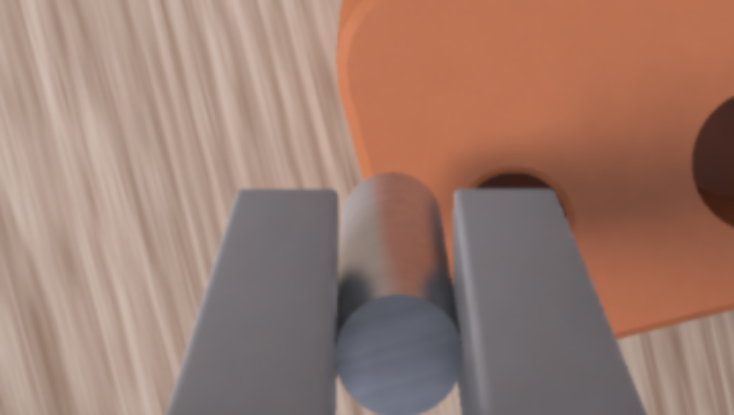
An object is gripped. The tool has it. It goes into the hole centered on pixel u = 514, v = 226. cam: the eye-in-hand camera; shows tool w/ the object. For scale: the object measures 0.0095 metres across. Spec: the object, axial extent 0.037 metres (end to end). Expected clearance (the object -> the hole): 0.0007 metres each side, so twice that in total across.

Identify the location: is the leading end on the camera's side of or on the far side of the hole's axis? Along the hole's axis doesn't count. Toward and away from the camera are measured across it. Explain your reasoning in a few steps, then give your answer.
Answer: Leading end at (391, 220), hole at (514, 226)
Gap along the axis ≈ 9.9 mm
Pushed straight in, it lands at (389, 194)
Its miss has a component of 53.9 px towards the camera
Scale that way ≈ 9.71 px/mm
Offset = 53.9 / 9.71 = 5.6 mm
Final answer: camera's side
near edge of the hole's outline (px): (504, 175)
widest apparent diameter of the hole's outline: 107 px
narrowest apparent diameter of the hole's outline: 103 px
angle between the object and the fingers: 6°
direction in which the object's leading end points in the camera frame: [0.00, -0.14, 0.99]
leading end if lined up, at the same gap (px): (522, 254)
